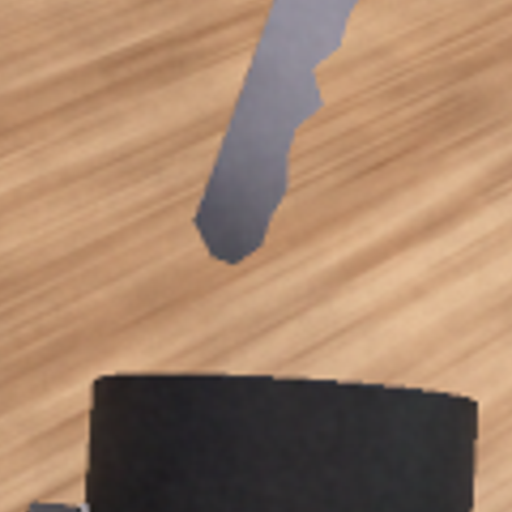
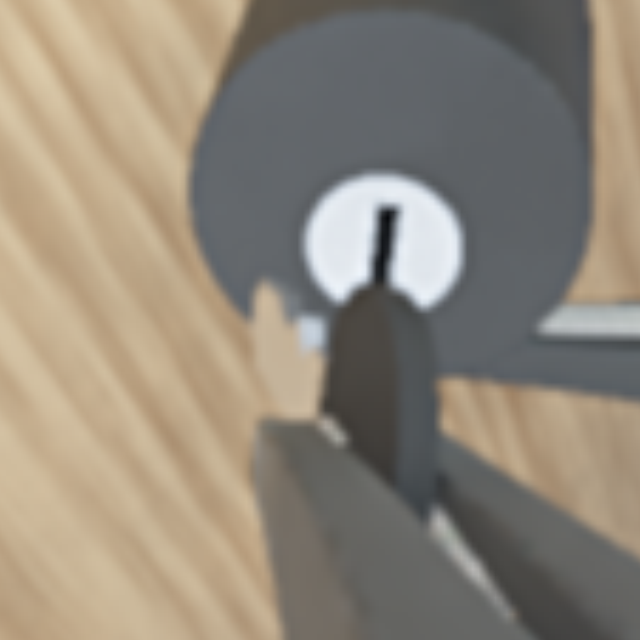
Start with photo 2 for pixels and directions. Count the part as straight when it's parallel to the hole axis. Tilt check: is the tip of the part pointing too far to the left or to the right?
left
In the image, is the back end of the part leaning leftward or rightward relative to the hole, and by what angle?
Rightward, 14°
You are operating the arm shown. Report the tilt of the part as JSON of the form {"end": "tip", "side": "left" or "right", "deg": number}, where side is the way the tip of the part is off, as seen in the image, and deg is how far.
{"end": "tip", "side": "left", "deg": 14}
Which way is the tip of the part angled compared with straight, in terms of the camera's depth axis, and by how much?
Away from the camera, 16°
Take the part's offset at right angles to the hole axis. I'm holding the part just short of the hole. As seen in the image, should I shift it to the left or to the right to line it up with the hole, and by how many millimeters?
To the right, 9.7 mm
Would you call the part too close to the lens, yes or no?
No
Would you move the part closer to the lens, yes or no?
Yes
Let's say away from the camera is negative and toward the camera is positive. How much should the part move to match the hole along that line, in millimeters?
+1.8 mm
